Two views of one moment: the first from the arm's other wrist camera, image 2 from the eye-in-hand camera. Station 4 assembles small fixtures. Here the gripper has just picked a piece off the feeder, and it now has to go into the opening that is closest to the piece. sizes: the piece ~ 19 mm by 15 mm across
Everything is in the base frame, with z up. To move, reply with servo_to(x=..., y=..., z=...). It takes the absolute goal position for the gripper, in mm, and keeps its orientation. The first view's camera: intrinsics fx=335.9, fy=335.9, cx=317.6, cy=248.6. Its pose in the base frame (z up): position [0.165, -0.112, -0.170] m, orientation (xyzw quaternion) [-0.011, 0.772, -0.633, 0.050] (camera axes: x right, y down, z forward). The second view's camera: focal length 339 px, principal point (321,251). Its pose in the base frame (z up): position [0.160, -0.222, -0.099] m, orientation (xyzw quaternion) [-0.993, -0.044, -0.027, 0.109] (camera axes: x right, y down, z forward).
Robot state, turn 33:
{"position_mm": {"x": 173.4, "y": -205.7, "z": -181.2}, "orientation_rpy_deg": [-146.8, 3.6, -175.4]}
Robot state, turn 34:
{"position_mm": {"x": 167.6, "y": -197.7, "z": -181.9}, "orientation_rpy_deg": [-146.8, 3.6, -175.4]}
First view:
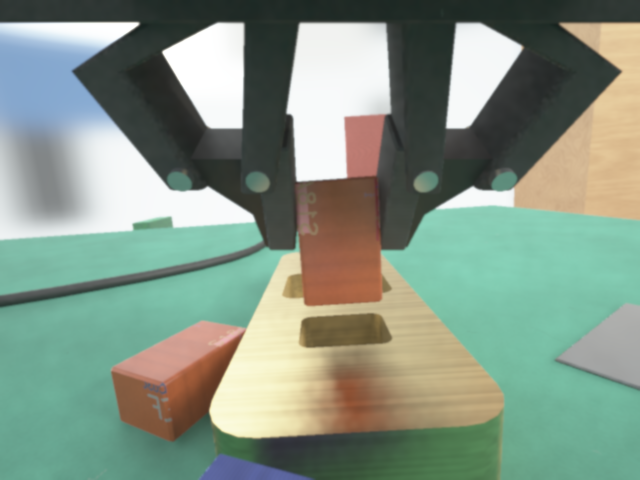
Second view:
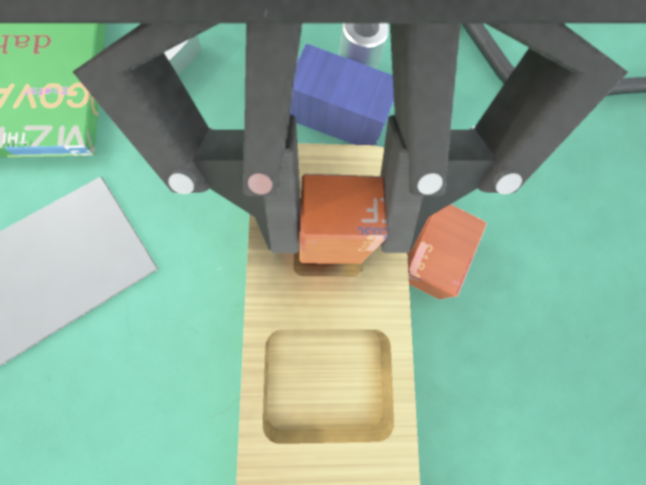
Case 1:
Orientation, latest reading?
[-146.8, 3.6, -175.4]
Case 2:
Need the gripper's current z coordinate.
-181.9
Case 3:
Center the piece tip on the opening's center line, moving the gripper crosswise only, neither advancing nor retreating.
servo_to(x=167.6, y=-198.1, z=-181.9)
